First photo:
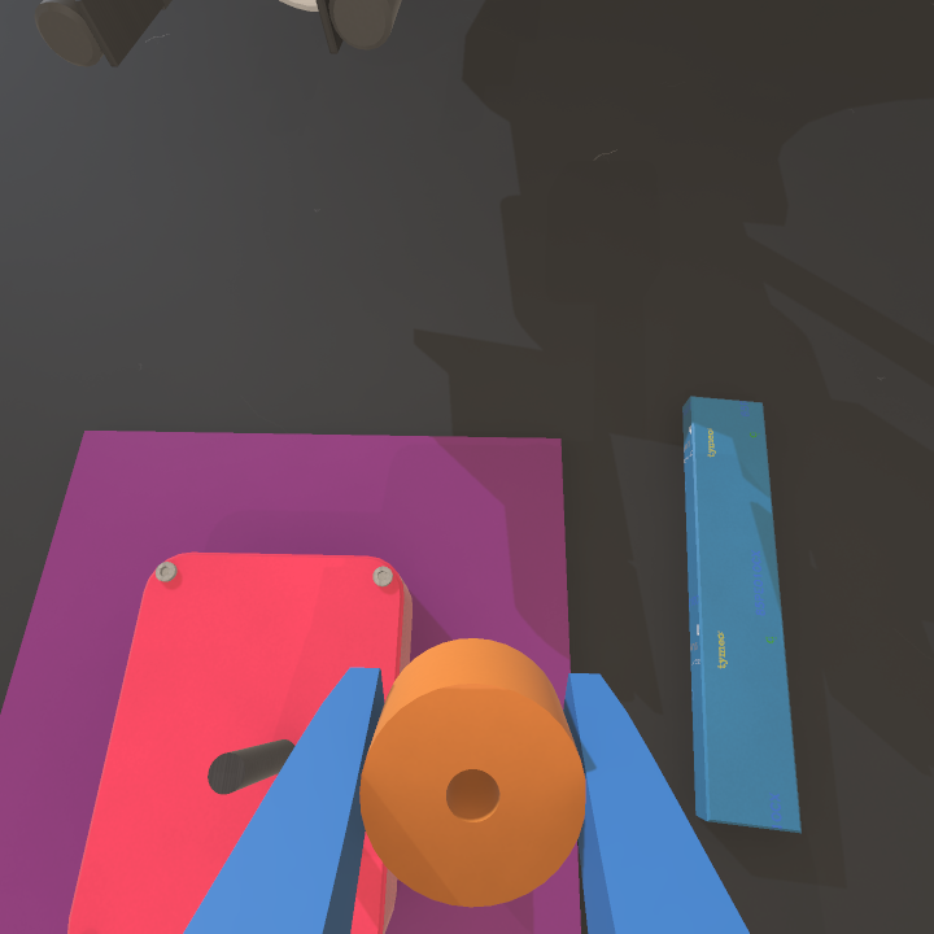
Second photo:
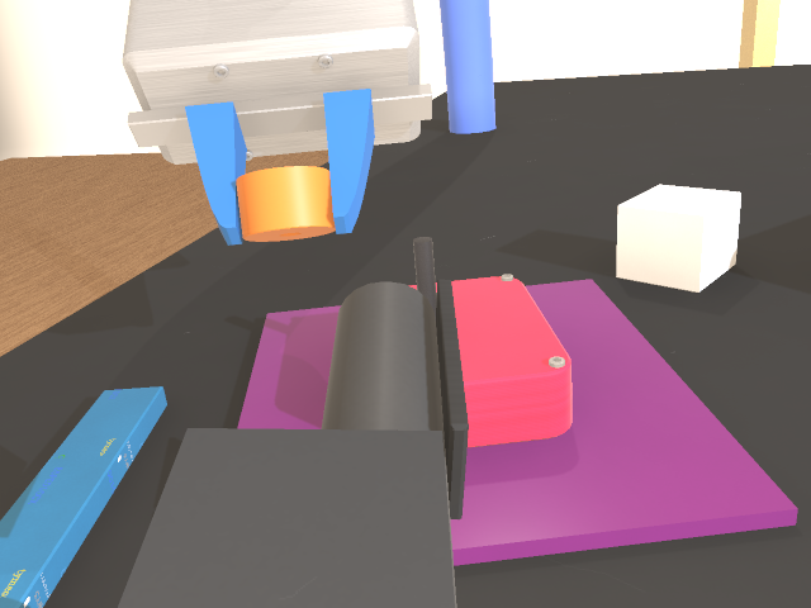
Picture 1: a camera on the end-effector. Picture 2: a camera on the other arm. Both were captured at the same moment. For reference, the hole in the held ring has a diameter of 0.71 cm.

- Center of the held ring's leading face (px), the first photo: [472, 727]
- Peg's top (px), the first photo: [226, 773]
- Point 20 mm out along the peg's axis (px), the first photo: [170, 791]
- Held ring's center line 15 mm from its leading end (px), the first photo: [472, 780]
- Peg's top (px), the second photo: [422, 239]
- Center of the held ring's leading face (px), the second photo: [290, 234]
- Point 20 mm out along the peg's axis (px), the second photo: [417, 181]
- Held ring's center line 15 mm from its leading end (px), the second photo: [284, 188]
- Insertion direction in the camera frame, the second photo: [0.09, 0.92, 0.37]
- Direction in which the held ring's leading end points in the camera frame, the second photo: [0.12, 0.99, -0.02]
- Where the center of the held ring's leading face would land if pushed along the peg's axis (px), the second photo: [294, 260]
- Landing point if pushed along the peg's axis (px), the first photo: [472, 725]

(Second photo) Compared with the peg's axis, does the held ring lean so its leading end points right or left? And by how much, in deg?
Right, 0.4°

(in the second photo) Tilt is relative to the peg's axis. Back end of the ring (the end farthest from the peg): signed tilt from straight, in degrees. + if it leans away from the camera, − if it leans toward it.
23.0°

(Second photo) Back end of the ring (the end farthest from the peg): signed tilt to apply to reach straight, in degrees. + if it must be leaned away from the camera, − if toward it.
-23.0°

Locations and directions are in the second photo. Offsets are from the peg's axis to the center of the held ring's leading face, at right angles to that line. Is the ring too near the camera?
Yes

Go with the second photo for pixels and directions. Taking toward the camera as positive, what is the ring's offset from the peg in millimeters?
7.9 mm

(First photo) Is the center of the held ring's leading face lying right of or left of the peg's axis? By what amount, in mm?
Right, 43.0 mm

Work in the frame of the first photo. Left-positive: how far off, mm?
-43.0 mm
